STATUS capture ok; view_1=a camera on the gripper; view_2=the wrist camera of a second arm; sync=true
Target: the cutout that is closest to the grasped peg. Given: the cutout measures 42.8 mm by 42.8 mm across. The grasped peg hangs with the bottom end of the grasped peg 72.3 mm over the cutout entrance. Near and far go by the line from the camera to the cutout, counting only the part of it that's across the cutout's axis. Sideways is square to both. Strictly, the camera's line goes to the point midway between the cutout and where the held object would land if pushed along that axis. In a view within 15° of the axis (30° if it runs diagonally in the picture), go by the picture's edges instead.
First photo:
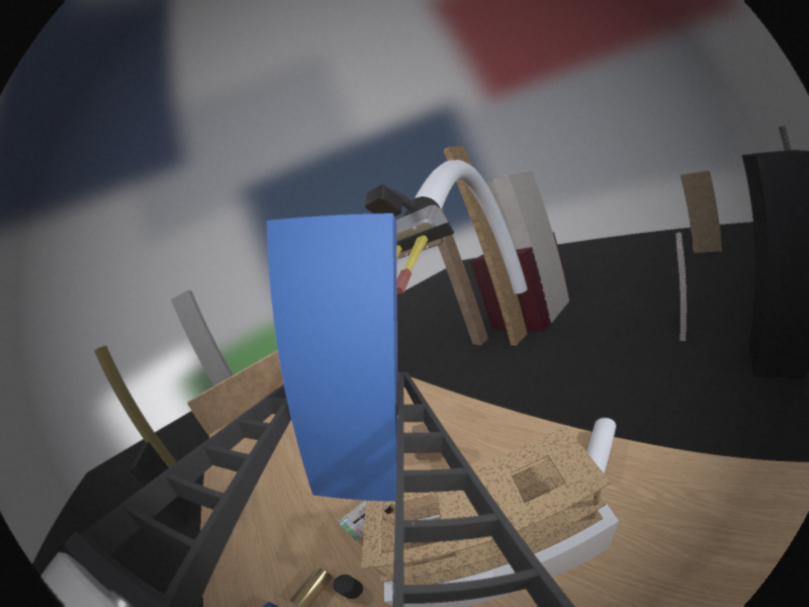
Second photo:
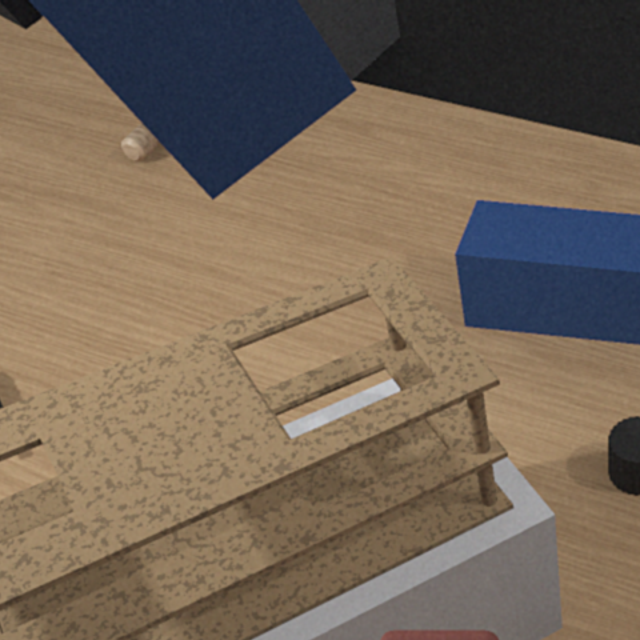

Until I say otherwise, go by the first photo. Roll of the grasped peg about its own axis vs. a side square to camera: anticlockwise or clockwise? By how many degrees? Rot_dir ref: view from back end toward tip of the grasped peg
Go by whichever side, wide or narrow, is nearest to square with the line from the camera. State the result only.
clockwise, 13°

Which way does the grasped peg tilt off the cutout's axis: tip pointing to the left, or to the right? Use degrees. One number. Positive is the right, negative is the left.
-19

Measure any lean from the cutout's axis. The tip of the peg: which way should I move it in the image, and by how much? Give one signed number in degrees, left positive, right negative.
-19°

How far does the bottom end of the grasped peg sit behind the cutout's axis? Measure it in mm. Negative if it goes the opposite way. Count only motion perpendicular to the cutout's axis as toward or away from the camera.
-7.8

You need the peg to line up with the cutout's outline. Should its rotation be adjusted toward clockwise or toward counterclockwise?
It should be adjusted toward counterclockwise.
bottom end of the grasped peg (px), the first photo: (359, 470)
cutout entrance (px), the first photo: (409, 522)
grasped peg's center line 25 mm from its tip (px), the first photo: (354, 435)
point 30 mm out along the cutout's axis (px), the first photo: (392, 500)
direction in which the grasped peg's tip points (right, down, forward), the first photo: [0.00, 0.97, 0.24]
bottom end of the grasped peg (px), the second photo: (253, 103)
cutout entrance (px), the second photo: (331, 359)
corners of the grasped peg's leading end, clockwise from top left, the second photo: (158, 115), (290, 15), (357, 90), (212, 200)
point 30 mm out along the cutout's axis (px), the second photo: (308, 272)
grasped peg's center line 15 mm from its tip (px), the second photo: (212, 52)
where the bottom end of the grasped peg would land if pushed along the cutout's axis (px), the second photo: (319, 340)
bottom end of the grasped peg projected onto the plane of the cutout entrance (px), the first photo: (409, 532)
